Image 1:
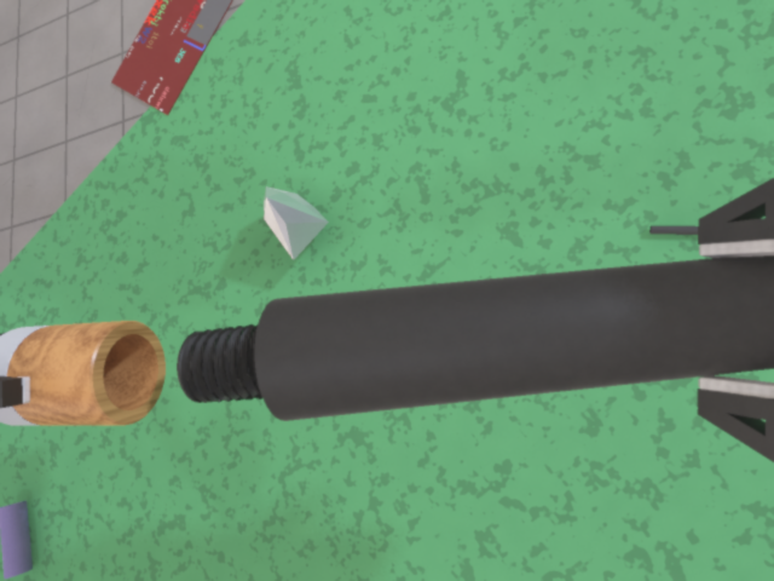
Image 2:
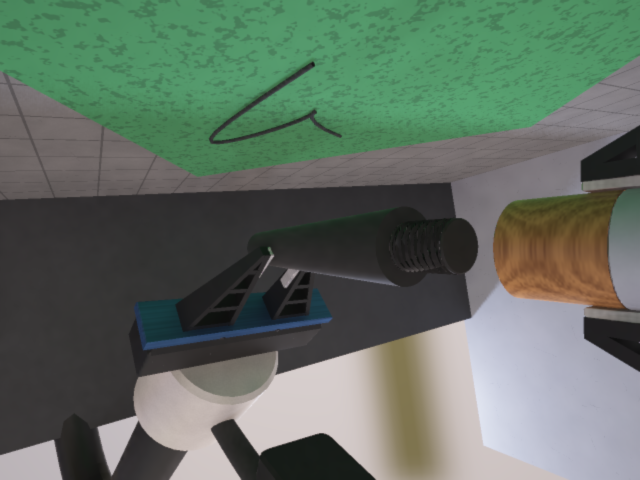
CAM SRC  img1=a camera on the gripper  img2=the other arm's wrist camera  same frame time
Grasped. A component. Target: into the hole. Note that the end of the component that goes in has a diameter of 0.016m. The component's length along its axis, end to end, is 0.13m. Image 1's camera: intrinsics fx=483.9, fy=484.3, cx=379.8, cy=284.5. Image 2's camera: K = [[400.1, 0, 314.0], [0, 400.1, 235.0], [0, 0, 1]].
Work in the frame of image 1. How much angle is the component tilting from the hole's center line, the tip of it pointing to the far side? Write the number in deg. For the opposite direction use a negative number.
0.6
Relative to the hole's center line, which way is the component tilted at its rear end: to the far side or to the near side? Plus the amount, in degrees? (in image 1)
0.6° to the near side
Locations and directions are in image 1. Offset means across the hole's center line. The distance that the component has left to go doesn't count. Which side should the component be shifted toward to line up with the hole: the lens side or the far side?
the lens side
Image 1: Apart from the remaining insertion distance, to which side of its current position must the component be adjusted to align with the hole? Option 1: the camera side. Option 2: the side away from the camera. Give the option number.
1
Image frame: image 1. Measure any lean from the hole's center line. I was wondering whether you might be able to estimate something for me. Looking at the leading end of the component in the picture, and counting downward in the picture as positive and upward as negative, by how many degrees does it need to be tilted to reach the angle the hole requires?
-3.2°
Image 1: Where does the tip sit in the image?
x=198, y=367
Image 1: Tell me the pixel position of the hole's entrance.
x=132, y=371
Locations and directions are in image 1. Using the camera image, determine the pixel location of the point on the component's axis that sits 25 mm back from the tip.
x=304, y=356
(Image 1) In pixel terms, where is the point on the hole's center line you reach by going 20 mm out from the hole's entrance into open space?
x=212, y=369
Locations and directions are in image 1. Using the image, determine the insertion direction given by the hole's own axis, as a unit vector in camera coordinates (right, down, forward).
[-0.97, 0.07, 0.23]
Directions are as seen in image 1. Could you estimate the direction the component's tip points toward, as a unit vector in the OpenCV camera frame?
[-0.96, 0.13, 0.23]
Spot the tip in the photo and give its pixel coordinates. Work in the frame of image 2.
x=461, y=246
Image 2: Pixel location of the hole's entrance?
x=519, y=248
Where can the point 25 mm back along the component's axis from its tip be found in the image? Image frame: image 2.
x=396, y=246
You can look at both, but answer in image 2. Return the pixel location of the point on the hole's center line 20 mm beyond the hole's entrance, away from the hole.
x=448, y=248
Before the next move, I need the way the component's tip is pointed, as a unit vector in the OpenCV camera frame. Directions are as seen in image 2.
[0.52, -0.03, -0.85]
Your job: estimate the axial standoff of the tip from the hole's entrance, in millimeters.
16.2
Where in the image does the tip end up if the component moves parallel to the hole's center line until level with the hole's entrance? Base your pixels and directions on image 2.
x=520, y=245
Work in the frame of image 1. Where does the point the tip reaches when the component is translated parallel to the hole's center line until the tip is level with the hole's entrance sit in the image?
x=135, y=369
